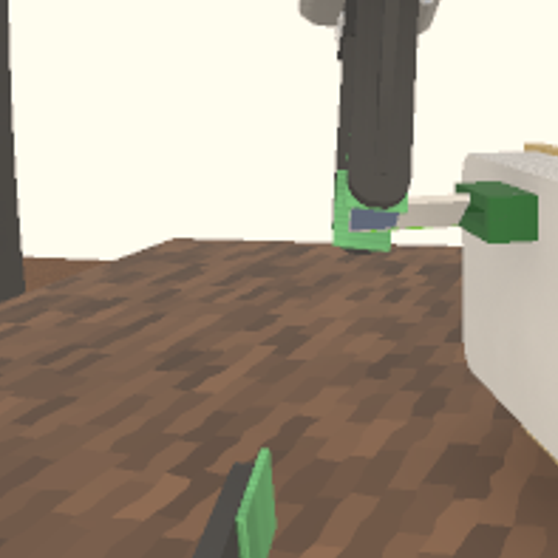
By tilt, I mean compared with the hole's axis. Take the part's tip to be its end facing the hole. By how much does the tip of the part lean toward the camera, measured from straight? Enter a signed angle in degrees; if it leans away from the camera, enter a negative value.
5°
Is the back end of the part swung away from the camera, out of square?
Yes
